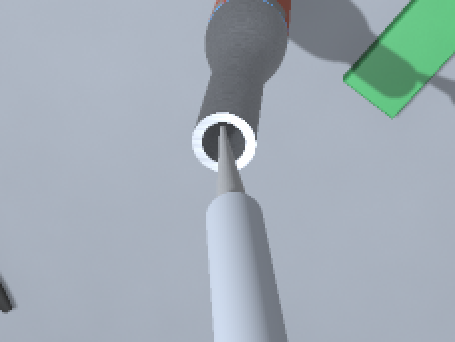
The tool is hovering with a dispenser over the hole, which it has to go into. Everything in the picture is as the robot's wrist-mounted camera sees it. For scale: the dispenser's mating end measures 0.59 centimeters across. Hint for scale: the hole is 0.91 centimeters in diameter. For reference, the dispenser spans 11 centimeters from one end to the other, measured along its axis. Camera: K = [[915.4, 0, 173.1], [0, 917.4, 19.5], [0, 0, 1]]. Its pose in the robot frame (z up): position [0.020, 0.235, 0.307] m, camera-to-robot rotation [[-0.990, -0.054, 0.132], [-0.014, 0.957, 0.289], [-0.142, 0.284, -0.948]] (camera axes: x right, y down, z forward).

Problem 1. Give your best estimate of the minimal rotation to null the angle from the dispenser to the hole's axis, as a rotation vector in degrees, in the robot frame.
[-1, 8, 0]
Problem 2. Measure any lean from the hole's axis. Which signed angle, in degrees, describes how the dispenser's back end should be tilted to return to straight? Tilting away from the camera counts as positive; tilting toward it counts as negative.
+3°
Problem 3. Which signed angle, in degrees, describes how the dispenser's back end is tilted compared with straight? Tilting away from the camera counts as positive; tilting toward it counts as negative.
-3°
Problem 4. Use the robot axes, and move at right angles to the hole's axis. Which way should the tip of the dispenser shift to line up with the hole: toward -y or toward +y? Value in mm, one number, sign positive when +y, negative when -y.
4
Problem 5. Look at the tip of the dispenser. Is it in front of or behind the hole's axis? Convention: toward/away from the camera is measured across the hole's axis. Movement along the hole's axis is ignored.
In front
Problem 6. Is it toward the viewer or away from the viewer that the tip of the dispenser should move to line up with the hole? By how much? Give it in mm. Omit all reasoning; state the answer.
Away, 4 mm
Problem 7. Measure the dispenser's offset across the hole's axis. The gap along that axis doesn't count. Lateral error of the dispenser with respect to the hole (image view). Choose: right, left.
Left
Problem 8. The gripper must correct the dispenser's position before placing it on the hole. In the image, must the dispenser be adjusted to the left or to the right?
To the right
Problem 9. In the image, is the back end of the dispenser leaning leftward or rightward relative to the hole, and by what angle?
Rightward, 8°
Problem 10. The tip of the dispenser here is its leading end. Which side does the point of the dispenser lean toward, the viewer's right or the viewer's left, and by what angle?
The viewer's left, 8°
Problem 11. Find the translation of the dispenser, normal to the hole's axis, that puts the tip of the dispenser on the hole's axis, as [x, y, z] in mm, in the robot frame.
[-0.2, 4.2, 0.0]
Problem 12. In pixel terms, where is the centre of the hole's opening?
(223, 142)
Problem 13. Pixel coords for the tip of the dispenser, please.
(222, 128)
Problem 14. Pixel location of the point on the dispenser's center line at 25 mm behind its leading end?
(229, 184)
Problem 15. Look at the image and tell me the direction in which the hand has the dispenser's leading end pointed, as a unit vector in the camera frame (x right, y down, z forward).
[0.00, -0.27, 0.96]
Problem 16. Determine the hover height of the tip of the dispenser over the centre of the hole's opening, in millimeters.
3 mm
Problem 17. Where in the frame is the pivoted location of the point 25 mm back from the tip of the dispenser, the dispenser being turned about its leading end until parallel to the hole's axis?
(209, 186)
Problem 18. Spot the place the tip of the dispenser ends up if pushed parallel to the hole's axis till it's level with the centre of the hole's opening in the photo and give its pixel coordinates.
(223, 123)
